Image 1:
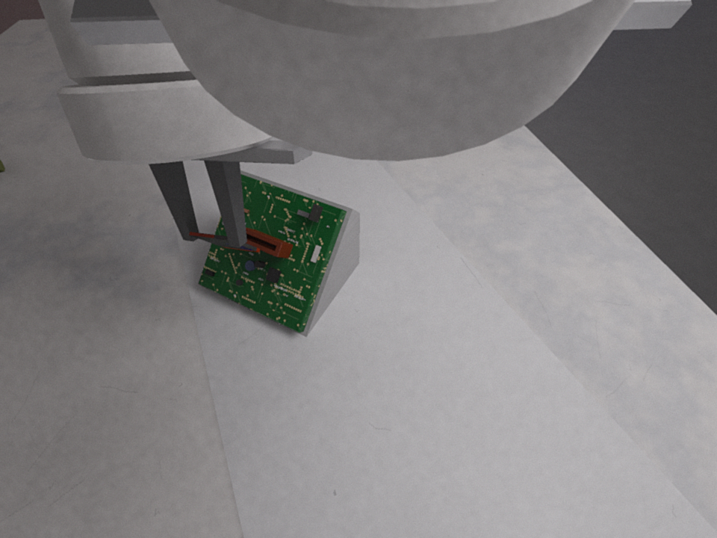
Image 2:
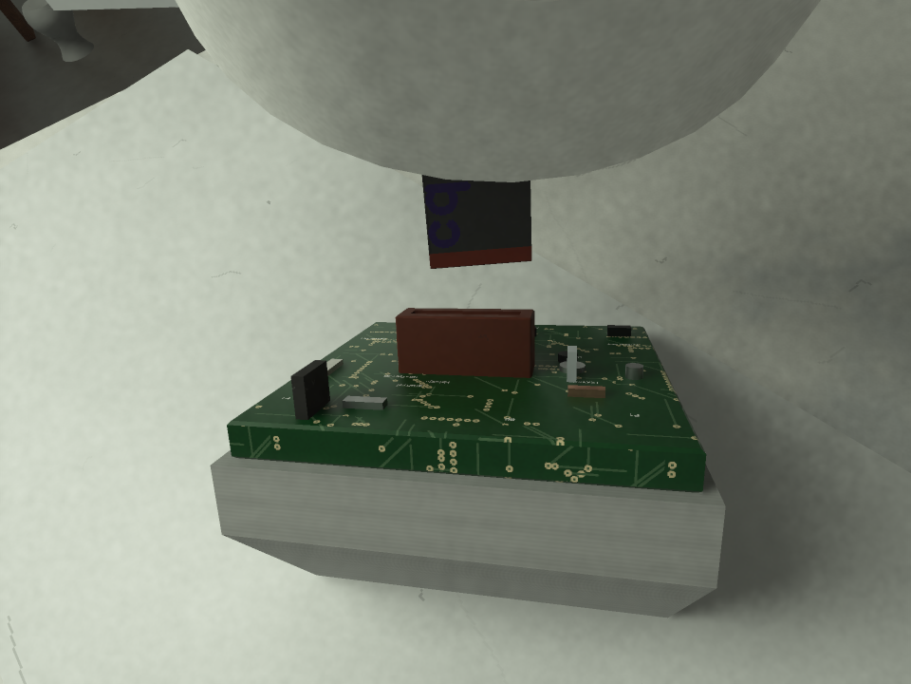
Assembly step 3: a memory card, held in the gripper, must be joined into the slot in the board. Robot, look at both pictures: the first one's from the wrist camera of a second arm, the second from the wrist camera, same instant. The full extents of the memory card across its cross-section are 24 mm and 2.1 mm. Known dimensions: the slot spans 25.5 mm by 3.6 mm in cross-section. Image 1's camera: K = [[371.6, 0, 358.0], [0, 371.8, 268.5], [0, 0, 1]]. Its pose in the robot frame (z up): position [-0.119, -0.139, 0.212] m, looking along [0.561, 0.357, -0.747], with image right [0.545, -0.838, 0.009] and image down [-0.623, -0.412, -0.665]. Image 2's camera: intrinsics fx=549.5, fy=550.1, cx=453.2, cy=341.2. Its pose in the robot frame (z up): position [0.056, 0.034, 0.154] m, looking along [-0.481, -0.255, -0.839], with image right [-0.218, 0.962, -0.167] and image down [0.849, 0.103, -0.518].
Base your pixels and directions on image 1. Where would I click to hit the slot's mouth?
(259, 241)
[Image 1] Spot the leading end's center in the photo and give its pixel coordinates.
(242, 248)
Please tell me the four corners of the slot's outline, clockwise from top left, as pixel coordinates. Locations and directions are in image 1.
(243, 232), (276, 245), (274, 251), (242, 237)
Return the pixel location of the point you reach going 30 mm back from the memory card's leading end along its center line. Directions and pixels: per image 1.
(210, 236)
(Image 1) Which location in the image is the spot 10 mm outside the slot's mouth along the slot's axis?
(249, 239)
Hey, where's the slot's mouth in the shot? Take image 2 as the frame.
(465, 312)
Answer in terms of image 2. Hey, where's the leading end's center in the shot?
(480, 264)
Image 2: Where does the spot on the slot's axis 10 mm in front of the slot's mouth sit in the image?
(464, 269)
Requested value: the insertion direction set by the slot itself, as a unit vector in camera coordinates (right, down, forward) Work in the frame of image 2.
[0.03, 0.96, 0.26]
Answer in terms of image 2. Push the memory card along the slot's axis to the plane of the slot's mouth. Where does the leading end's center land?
(481, 306)
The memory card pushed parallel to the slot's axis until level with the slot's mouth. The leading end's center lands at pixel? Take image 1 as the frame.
(252, 249)
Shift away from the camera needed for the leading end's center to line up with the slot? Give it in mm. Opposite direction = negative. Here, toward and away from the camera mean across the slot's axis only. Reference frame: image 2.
-5.8
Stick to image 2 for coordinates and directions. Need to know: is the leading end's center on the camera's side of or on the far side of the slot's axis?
far side
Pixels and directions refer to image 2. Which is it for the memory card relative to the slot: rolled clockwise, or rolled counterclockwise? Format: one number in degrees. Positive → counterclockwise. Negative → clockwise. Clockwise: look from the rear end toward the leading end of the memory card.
13
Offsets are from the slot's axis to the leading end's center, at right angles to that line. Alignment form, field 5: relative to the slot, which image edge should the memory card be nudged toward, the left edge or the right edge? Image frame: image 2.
Left edge
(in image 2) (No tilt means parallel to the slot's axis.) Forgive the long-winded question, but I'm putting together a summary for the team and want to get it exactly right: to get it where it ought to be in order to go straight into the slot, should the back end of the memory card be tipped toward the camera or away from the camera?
Away
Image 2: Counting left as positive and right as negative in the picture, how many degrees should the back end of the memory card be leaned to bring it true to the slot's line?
-2°
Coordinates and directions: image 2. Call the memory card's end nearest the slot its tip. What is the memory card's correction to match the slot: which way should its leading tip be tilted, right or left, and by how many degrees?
Left, 2 degrees
